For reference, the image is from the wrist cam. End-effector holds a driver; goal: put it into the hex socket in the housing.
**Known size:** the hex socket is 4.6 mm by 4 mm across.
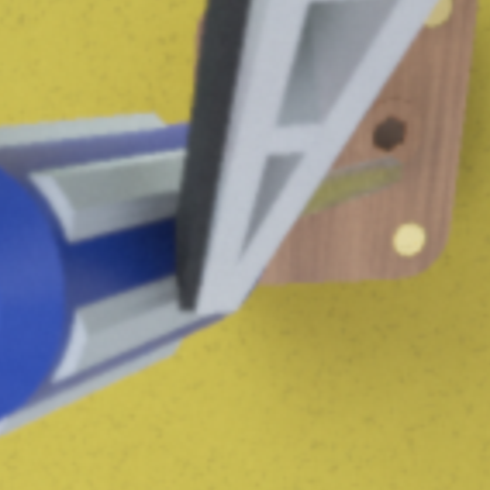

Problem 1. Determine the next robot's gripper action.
Swing the driver's rear end 15° right, pivoting on its tip. Shift the driver 4 mm up in the image. Then slide it straight in.
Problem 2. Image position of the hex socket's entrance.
x=389, y=135
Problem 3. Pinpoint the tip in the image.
x=389, y=172
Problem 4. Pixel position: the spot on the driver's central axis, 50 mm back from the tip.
x=277, y=204
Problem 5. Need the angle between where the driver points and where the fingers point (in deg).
51°
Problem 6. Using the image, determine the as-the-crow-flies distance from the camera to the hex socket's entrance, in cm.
21.4 cm
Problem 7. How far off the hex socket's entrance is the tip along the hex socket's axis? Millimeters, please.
Unclear when looking along the axis: probably 0 to 18 mm. A look from the side would help.
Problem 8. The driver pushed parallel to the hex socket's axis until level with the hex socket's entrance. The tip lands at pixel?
x=386, y=166
